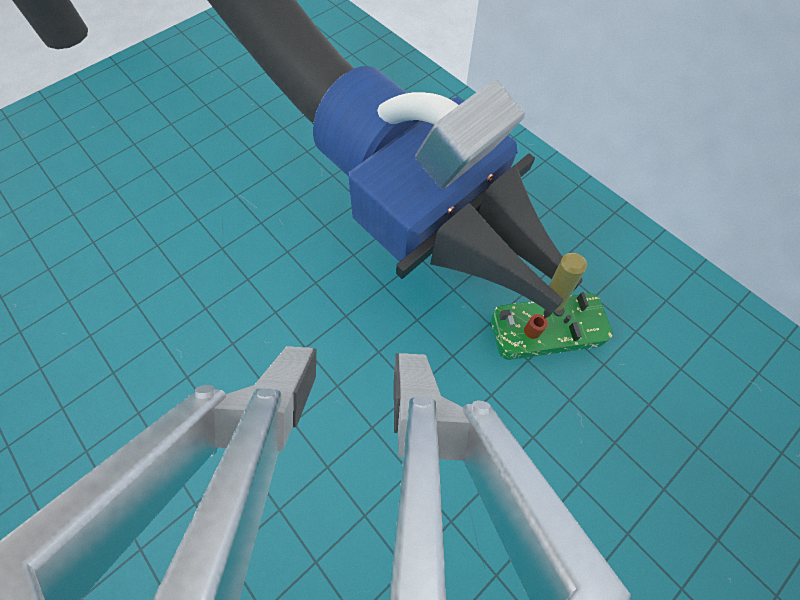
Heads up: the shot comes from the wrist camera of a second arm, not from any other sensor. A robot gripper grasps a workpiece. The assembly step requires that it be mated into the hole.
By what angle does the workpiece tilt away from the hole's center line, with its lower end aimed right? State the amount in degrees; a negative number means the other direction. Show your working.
Lower end at (544, 318)
50 mm back along its center line: (565, 278)
If it were straight, that would be at (570, 282)
The difference has a component of 3.7 px left
At about 1.8 px/mm, that's 3.7 / 1.8 = 2.1 mm
Its tail end leans asin(2.1 / 50) = 2° that way, so its lower end points right
=> 2
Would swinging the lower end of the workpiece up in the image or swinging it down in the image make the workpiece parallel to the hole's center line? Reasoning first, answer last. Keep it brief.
Lower end at (544, 318)
50 mm back along its center line: (565, 278)
If it were straight, that would be at (570, 282)
The difference has a component of 3.8 px up in the image
At about 1.61 px/mm, that's 3.8 / 1.61 = 2.4 mm
Its tail end leans asin(2.4 / 50) = 3° that way, so its lower end points down in the image
=> Up
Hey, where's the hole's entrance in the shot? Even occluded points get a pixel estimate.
(538, 321)
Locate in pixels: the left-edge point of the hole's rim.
(533, 321)
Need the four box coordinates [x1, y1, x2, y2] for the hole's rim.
[533, 317, 544, 326]
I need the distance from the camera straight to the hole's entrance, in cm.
31.4 cm
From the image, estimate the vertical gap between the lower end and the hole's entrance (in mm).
4.9 mm
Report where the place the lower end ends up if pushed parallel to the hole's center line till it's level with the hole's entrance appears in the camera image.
(542, 321)
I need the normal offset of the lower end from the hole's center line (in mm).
2.6 mm
